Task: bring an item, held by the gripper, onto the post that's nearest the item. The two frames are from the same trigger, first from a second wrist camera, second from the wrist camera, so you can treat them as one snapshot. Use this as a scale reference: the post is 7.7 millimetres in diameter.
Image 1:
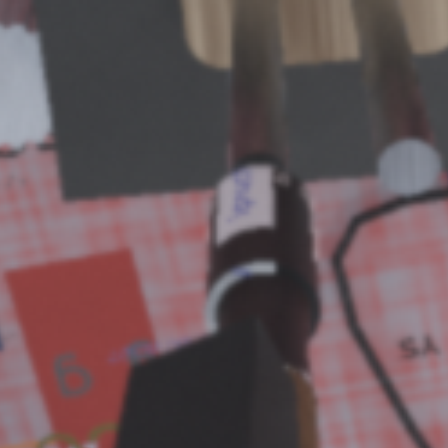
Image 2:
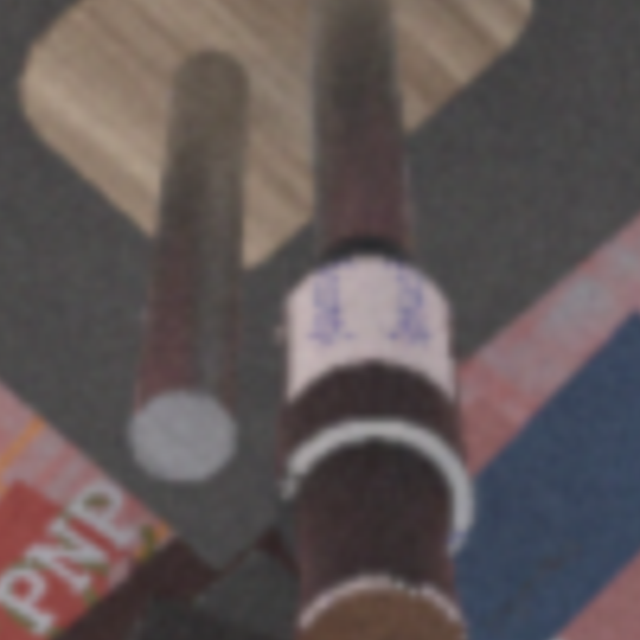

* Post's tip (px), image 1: (258, 179)
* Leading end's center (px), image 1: (261, 210)
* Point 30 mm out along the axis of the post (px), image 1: (260, 312)
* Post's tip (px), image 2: (365, 280)
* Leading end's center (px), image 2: (365, 335)
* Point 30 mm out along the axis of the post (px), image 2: (375, 500)
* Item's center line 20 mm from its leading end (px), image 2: (372, 487)
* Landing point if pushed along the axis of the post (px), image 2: (363, 283)
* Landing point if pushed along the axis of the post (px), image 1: (261, 178)
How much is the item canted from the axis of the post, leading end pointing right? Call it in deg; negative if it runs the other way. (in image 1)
0
